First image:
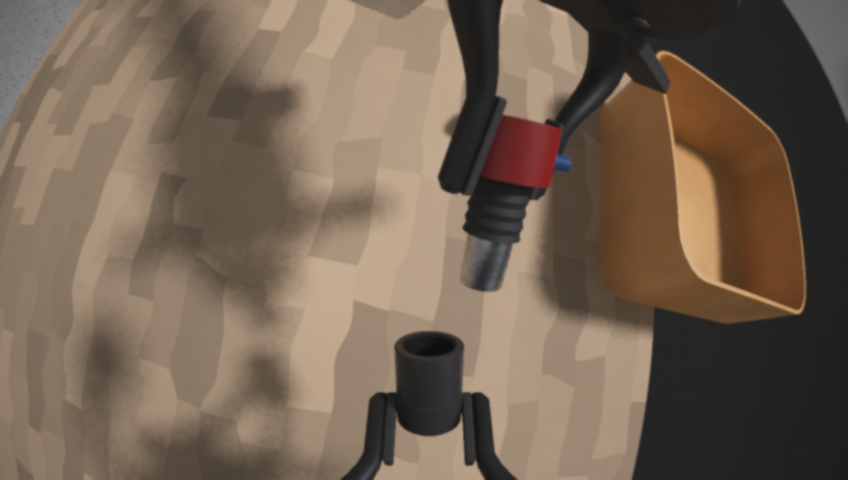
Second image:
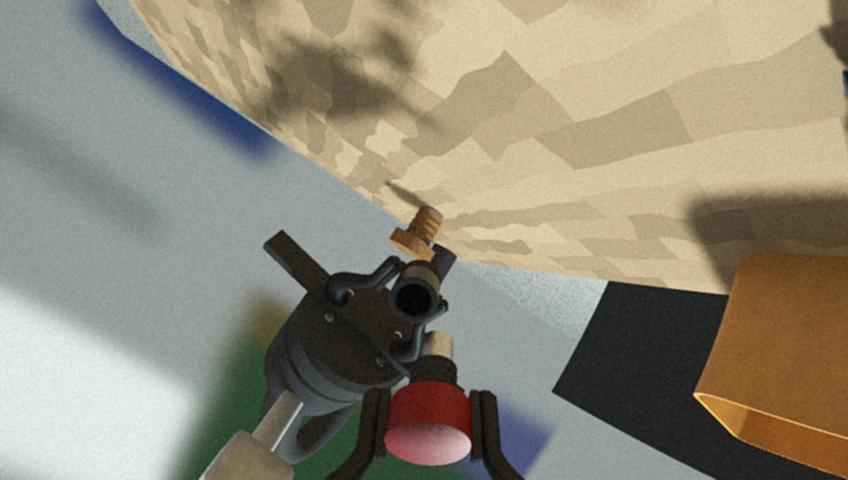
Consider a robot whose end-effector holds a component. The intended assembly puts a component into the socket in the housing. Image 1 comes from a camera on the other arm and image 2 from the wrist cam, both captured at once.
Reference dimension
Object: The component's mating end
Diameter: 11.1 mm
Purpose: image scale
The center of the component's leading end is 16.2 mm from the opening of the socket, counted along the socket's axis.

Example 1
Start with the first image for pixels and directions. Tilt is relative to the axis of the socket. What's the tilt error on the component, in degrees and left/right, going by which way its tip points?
10° left

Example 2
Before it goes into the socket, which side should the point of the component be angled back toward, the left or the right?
It should be angled back toward the right.

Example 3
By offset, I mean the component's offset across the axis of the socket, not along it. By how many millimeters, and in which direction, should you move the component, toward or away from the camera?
2 mm toward the camera

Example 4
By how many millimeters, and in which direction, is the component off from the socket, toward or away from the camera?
2 mm away from the camera

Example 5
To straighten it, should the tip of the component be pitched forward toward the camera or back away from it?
The tip should be pitched forward toward the camera.

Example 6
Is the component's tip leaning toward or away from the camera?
It's leaning away from the camera.

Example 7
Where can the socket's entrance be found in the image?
(429, 344)

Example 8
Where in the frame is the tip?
(480, 282)

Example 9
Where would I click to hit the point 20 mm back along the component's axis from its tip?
(497, 202)

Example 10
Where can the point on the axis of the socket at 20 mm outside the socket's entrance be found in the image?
(429, 267)

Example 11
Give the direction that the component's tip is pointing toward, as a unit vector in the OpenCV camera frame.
[-0.16, 0.94, 0.32]

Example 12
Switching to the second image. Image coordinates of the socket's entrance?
(413, 300)

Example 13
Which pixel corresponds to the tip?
(436, 342)

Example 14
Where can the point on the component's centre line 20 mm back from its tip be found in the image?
(432, 389)

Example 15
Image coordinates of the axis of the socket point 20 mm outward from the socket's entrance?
(404, 325)

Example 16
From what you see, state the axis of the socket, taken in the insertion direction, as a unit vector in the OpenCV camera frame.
[0.10, -0.22, 0.97]

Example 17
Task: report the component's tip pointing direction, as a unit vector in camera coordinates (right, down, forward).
[0.08, -0.44, 0.90]

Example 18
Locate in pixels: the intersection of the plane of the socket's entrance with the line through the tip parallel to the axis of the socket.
(439, 321)

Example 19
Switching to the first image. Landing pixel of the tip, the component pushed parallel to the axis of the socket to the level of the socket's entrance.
(477, 342)

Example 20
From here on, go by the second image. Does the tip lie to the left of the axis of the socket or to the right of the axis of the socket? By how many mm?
Right, 11 mm

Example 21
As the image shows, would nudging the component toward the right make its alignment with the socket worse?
Yes

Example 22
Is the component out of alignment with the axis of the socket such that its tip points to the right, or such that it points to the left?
Left
